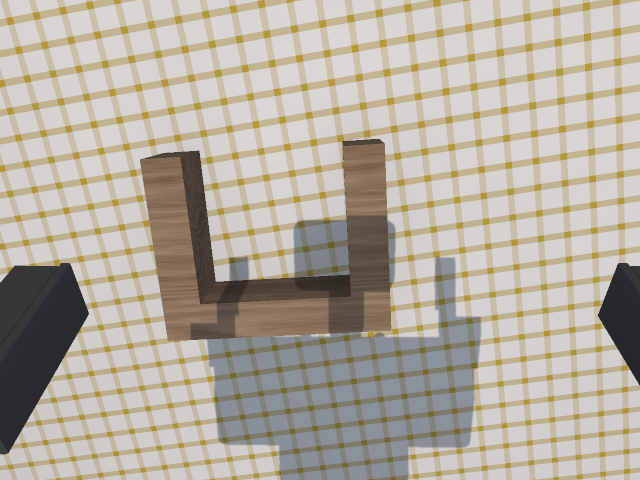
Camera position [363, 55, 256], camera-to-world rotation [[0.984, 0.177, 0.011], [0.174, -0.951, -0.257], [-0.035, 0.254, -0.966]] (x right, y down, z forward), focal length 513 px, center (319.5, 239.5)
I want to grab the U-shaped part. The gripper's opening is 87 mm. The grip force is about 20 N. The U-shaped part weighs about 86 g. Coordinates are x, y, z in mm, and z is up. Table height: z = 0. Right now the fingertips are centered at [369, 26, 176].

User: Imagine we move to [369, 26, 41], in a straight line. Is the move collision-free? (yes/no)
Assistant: yes

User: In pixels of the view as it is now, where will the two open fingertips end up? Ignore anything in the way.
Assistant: [235, 178] and [443, 177]

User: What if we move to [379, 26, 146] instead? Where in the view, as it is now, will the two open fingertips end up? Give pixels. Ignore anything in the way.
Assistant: [187, 249] and [580, 249]
